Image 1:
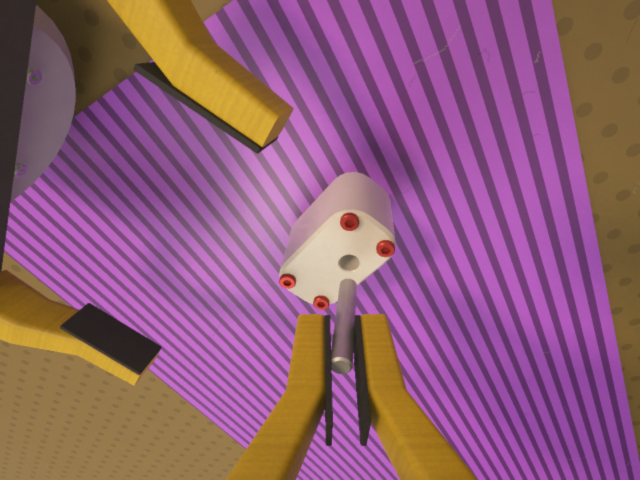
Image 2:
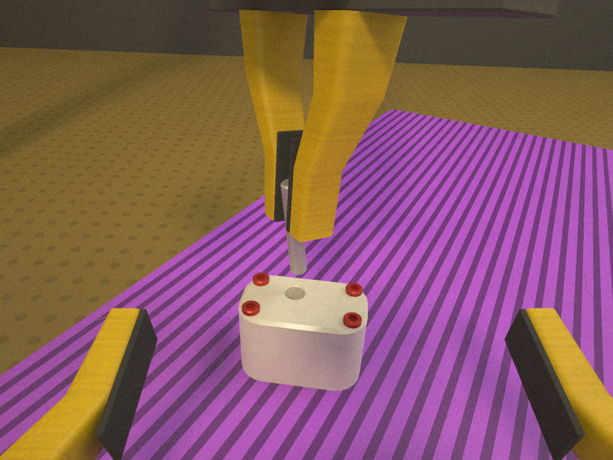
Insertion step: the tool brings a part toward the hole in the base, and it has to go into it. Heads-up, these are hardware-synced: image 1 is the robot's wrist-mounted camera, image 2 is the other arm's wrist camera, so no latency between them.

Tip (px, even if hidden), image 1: [348, 284]
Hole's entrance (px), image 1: [349, 263]
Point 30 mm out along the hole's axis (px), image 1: [346, 326]
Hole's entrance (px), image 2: [295, 292]
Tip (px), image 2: [298, 270]
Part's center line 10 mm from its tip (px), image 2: [296, 249]
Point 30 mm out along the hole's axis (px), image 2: [297, 225]
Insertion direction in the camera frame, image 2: [-0.04, 0.86, 0.52]
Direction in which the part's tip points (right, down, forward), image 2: [0.06, 0.80, 0.59]
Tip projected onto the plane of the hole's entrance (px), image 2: [298, 291]
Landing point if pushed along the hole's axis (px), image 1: [349, 266]
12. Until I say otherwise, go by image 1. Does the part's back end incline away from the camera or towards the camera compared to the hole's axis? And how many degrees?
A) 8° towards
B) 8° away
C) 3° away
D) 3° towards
A
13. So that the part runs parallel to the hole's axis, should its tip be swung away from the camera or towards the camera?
Towards
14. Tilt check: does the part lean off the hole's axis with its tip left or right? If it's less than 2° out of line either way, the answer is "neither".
neither
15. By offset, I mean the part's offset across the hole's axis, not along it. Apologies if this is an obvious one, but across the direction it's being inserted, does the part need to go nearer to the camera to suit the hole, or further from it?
nearer
